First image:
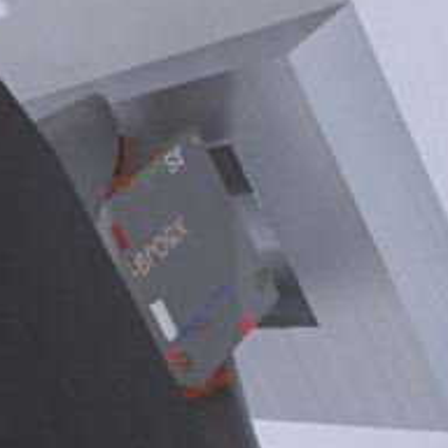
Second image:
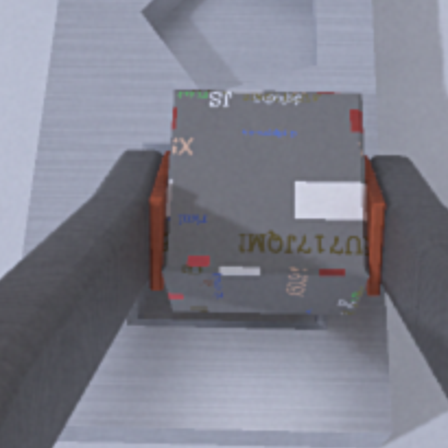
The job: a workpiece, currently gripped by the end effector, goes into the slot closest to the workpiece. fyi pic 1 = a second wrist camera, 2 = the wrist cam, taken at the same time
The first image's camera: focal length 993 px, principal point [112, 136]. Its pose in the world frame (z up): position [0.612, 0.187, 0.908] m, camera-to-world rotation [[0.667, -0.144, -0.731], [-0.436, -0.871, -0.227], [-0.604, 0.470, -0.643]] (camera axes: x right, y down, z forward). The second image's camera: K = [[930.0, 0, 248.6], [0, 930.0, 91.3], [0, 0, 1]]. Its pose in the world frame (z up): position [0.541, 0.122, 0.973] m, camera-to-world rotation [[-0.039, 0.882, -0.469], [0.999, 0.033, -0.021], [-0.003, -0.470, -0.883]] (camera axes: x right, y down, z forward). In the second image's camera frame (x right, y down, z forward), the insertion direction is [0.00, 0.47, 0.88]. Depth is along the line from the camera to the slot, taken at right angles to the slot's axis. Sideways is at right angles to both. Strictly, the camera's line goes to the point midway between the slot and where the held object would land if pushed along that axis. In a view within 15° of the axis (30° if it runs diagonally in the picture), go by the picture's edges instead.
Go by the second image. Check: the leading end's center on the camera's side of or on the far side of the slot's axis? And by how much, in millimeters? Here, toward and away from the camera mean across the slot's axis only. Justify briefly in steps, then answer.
The second image: leading end at [264, 228], slot at [230, 231]
The first image: leading end at [170, 220], slot at [194, 243]
Let g be the gap along the axis, d the offset away from the second image's camera, and s the offset to the right in the second image
s ≈ 7.6 mm
In the second image it looks 0.3 mm out along the axis: 0.33 g + 0.94 d - 0.05 s = 0.3
In the first image it looks 0.2 mm out along the axis: 0.77 g + 0.58 d - 0.26 s = 0.2
Solving: g = 3.1 mm, d = -0.4 mm
So: 0.4 mm to the camera's side

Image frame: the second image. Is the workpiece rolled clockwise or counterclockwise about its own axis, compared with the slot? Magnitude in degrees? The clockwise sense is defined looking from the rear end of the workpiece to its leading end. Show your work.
Across its leading end, its midline runs from [182, 226] to [347, 230]
Matched to the slot, that would run from [182, 226] to [347, 230]
So it's rolled about 0°
So: 0°
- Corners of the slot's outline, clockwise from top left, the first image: [91, 175], [224, 149], [308, 318], [169, 322]
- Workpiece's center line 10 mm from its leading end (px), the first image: [140, 247]
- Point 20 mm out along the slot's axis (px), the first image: [136, 300]
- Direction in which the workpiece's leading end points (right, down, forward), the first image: [0.60, -0.47, 0.64]
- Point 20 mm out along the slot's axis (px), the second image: [228, 198]
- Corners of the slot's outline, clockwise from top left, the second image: [149, 151], [316, 154], [318, 320], [136, 316]
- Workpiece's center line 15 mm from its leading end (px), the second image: [265, 203]
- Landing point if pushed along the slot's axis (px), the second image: [264, 233]
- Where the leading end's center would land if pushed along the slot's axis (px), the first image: [179, 212]
